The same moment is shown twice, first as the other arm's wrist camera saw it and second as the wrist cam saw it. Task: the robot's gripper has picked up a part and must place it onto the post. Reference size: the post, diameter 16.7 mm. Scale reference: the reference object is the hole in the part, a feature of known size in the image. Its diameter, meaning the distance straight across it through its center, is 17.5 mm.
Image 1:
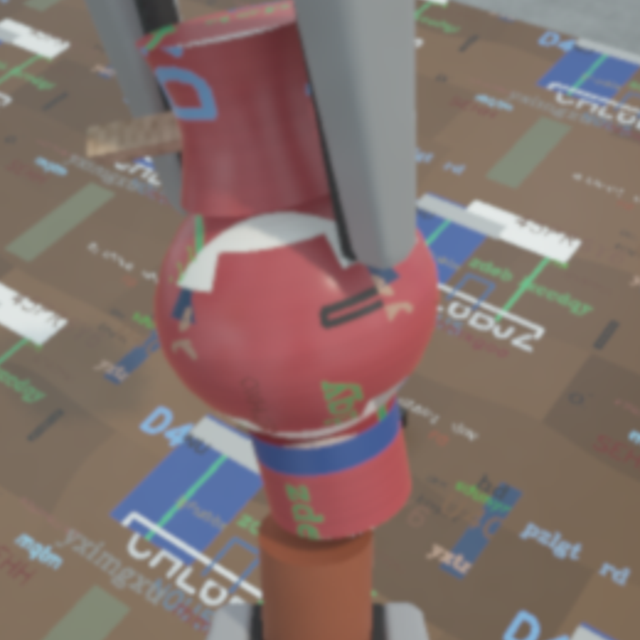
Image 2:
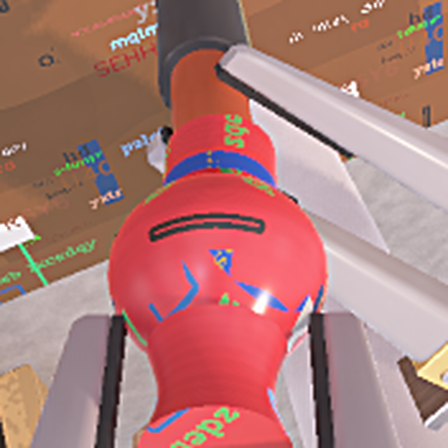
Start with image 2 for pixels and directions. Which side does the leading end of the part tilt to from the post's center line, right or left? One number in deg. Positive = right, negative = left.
+6
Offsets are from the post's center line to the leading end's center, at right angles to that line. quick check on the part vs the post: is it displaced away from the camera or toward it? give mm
toward the camera, 4.5 mm
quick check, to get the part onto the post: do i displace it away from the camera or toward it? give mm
away from the camera, 4.5 mm
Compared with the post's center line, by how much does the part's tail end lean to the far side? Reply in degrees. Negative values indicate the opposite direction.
+9
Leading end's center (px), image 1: (340, 494)
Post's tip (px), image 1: (315, 530)
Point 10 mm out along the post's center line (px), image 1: (313, 472)
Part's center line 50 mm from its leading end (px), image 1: (261, 145)
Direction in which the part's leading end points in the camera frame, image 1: [0.18, 0.81, 0.55]
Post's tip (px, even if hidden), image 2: (217, 164)
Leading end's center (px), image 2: (220, 156)
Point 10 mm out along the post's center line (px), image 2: (221, 192)
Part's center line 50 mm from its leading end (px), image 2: (216, 374)
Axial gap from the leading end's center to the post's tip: 4.6 mm
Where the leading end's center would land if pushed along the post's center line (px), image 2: (218, 144)
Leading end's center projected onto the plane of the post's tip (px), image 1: (340, 520)
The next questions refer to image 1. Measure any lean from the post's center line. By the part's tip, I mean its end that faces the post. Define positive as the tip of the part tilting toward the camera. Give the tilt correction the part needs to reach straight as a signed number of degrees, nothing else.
2
